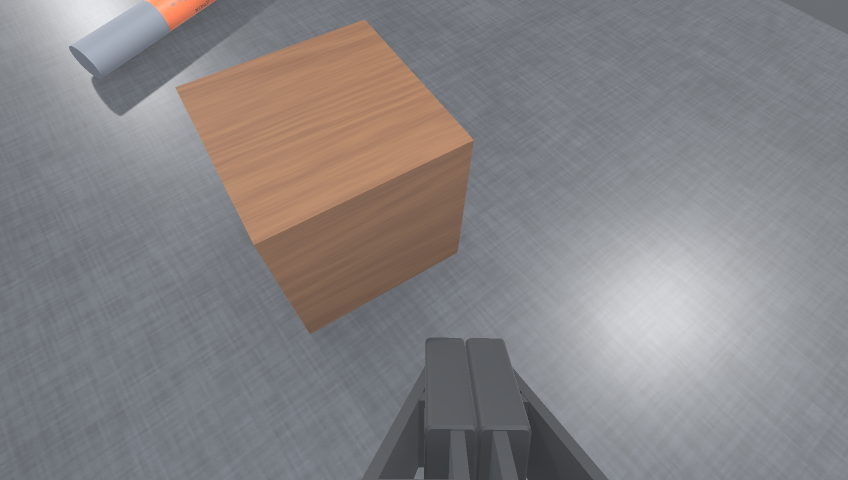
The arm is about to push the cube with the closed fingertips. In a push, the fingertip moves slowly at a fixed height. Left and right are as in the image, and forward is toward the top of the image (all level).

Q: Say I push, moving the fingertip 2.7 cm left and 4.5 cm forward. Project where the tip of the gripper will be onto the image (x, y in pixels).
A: (365, 214)

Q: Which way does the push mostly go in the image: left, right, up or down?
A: up

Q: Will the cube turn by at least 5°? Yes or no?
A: No

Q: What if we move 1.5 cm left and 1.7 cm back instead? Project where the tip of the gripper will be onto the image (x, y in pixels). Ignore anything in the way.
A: (397, 447)
